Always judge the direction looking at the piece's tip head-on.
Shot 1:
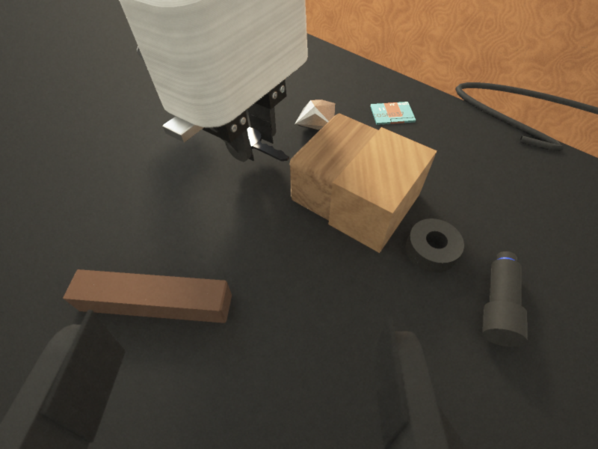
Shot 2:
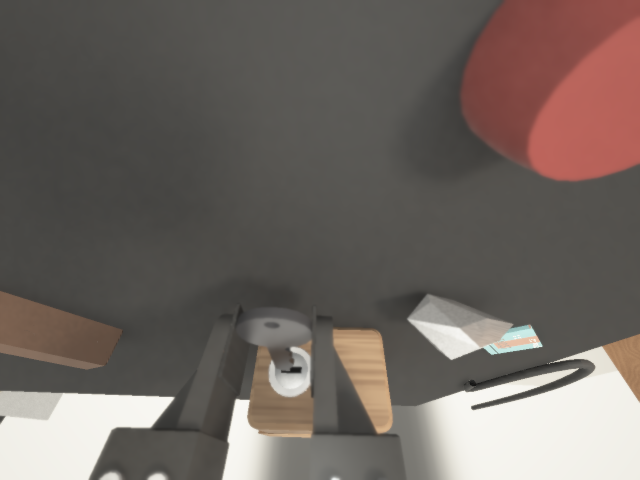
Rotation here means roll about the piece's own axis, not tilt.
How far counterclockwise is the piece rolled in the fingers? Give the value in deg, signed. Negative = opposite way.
0
